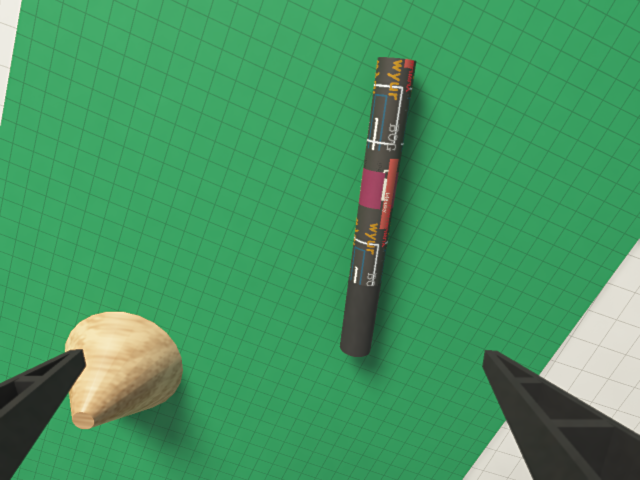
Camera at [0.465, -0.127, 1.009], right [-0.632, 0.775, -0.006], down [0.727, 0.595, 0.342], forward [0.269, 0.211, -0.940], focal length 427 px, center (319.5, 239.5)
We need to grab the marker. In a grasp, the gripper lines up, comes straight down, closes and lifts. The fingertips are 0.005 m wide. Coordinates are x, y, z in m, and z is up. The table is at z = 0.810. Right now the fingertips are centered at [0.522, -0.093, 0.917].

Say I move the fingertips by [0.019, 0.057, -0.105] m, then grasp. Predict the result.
It's held firmly, and lifts cleanly.

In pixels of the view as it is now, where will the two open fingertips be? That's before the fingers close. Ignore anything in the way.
[267, 319] and [461, 320]

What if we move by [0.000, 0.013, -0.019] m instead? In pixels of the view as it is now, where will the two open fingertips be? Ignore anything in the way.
[156, 343] and [491, 344]

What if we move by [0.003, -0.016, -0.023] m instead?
[74, 290] and [412, 291]

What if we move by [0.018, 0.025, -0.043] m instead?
[181, 355] and [453, 356]
